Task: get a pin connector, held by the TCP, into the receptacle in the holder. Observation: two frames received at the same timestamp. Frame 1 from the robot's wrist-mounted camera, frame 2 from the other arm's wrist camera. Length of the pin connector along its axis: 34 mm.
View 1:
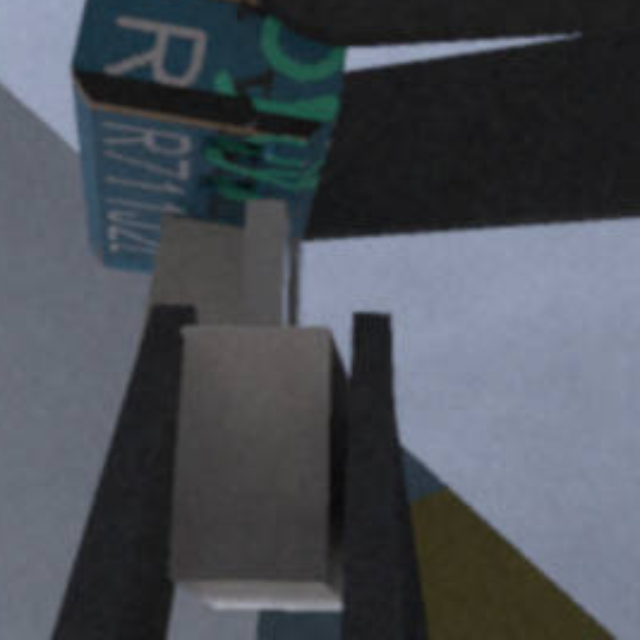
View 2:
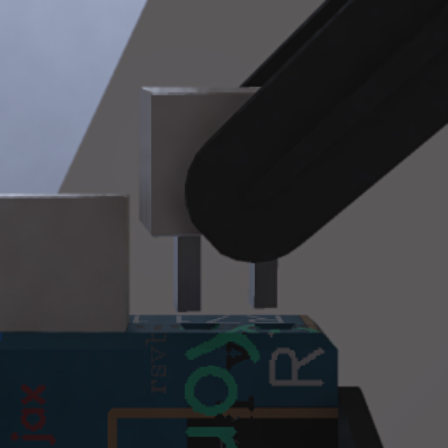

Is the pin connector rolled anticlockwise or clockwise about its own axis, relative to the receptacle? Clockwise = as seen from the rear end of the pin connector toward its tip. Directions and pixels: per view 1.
anticlockwise
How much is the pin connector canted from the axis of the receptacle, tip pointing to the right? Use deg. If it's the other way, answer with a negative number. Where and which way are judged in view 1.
-7.6
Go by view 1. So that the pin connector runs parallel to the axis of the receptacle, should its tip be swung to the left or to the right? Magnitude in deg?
7.6 degrees right
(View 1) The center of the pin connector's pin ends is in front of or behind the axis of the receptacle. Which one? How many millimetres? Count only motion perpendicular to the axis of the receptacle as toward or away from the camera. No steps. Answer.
2.3 mm behind
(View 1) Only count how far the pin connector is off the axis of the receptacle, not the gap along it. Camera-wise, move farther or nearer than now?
Nearer
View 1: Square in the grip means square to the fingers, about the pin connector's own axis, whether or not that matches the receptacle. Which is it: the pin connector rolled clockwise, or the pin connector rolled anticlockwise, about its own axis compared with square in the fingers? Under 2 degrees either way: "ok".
anticlockwise
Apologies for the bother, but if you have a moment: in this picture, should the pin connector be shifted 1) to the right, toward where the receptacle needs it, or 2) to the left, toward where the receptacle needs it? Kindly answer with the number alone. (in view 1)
2
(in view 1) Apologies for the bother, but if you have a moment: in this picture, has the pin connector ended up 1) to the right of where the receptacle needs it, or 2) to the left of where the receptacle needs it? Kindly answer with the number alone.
1
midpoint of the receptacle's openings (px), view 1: (233, 170)
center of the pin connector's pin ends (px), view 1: (276, 224)
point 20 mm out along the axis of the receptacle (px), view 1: (196, 379)
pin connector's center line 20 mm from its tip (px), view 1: (270, 437)
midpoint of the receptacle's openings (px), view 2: (238, 326)
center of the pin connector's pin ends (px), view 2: (225, 306)
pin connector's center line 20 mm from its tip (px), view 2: (226, 179)
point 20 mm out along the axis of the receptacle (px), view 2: (238, 201)
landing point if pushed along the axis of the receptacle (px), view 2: (225, 331)
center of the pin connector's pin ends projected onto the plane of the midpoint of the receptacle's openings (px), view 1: (282, 186)
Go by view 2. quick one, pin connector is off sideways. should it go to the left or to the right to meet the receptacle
to the right
